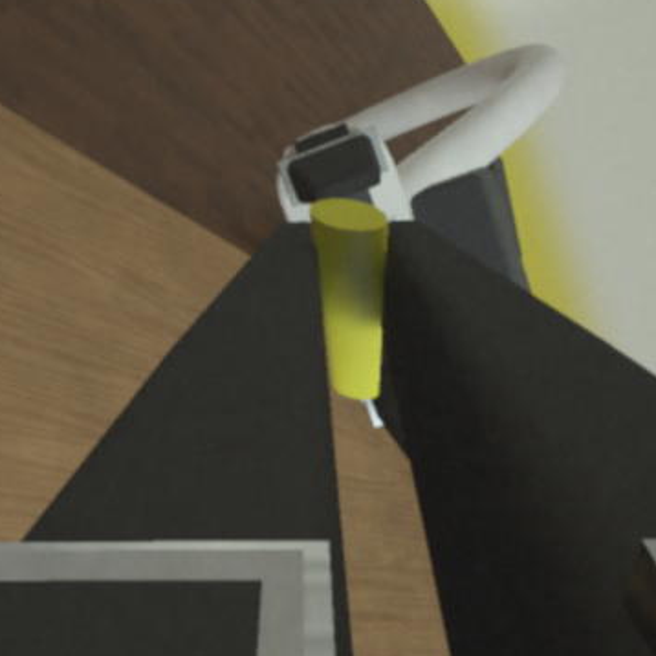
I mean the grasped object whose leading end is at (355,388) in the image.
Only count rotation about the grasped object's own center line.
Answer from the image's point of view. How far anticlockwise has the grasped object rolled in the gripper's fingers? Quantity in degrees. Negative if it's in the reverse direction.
-15

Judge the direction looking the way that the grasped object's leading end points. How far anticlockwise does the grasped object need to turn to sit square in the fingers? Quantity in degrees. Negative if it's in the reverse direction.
15

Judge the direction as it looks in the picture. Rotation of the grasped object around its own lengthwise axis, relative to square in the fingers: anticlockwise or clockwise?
clockwise
